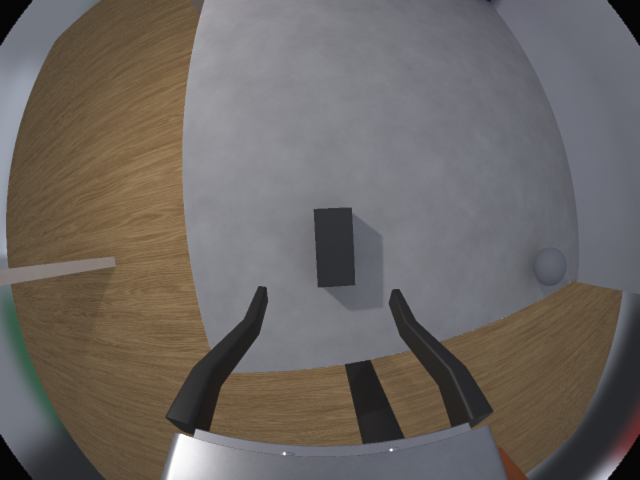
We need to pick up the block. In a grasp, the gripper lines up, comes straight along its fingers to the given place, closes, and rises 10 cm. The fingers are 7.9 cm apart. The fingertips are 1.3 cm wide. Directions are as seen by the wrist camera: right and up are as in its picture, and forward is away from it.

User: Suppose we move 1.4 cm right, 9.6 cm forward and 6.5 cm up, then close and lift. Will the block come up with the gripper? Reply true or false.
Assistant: false

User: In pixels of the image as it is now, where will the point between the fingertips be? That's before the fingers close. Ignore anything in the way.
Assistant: (339, 211)

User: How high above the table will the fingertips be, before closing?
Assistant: 4.3 cm
